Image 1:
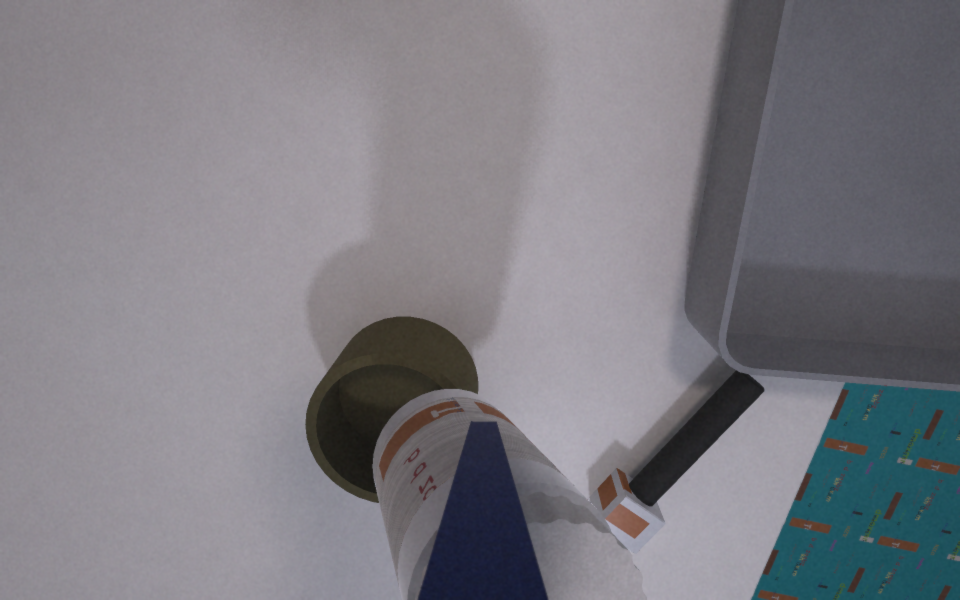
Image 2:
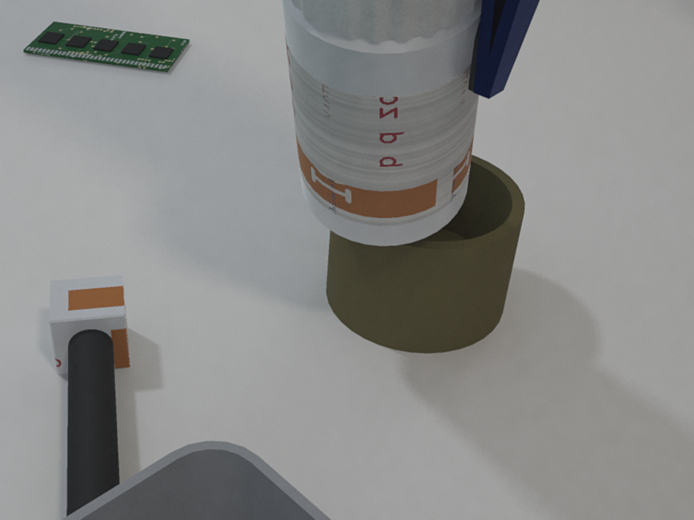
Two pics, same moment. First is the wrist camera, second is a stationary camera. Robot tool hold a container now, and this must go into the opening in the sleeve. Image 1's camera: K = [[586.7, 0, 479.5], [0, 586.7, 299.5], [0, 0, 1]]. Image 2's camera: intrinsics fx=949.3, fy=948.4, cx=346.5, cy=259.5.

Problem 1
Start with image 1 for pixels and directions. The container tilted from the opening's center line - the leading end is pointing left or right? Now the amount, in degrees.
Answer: left, 15 deg
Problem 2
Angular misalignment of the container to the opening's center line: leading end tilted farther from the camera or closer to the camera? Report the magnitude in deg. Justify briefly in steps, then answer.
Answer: Leading end at (444, 457)
10 mm back along its center line: (451, 468)
If it were straight, that would be at (441, 473)
The difference has a component of 6.1 px closer to the camera
At about 2.66 px/mm, that's 6.1 / 2.66 = 2.3 mm
Its rear end leans asin(2.3 / 10) = 13° that way, so its leading end points farther from the camera
=> farther, 13 deg
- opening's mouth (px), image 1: (389, 432)
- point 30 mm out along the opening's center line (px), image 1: (371, 479)
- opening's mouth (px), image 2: (428, 192)
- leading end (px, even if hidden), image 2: (384, 181)
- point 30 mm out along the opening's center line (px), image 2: (440, 109)
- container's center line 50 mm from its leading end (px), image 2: (385, 60)
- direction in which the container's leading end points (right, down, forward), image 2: [0.03, 0.56, 0.83]
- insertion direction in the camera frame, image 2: [-0.07, 0.80, 0.60]
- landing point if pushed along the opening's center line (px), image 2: (380, 215)
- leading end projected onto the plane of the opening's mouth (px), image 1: (448, 438)
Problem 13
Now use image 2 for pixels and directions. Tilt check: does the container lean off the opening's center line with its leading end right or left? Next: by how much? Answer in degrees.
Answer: right, 3 deg
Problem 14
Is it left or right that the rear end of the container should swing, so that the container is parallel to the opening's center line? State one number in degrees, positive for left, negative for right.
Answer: -3
